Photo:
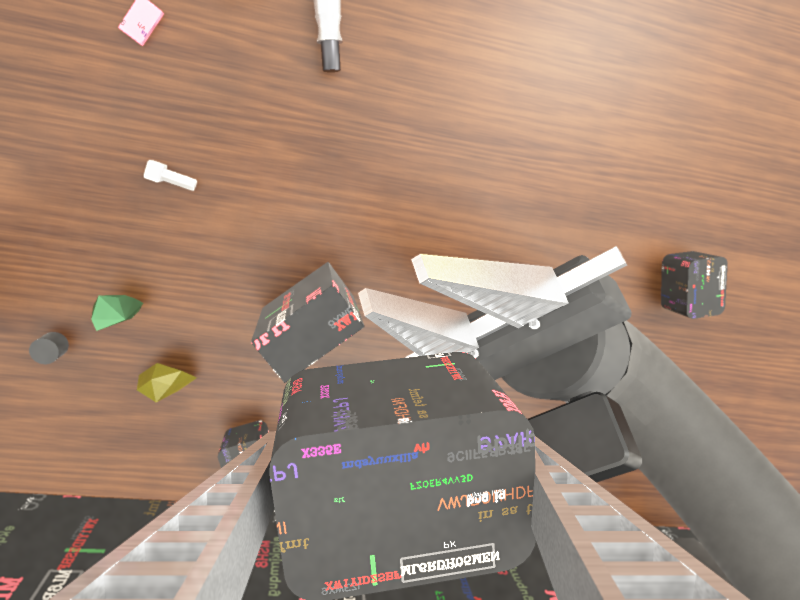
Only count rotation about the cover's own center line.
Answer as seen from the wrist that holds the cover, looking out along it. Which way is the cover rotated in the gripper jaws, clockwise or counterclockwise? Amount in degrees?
counterclockwise, 4 degrees
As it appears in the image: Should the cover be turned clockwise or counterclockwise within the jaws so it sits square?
clockwise
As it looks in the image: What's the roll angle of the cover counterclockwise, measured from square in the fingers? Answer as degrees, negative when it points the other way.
4
